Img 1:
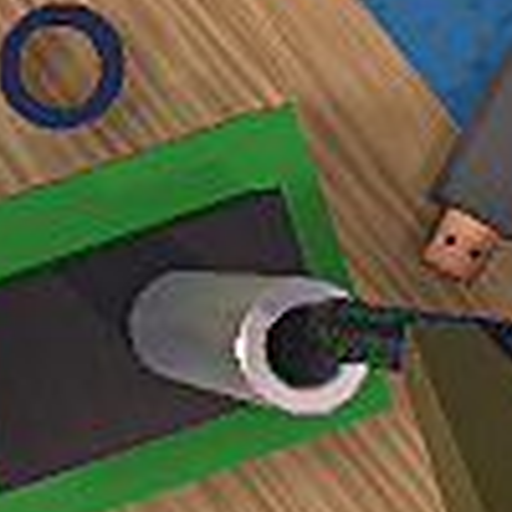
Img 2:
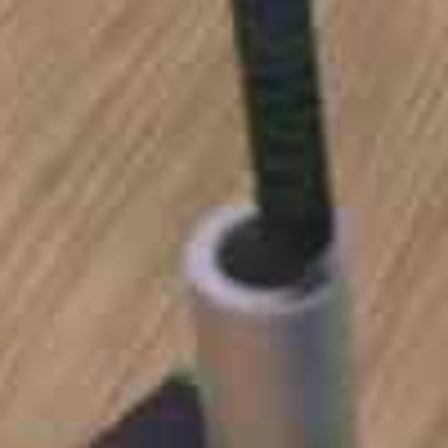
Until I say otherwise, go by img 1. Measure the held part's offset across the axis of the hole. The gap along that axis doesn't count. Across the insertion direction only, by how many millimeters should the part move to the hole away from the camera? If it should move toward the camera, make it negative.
-2.6 mm

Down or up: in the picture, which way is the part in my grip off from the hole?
up

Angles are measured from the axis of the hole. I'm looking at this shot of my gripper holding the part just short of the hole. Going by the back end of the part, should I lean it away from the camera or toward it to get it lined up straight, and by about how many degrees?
Away from the camera, 3.9°

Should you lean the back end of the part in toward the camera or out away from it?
away

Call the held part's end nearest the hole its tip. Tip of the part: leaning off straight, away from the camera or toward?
Away
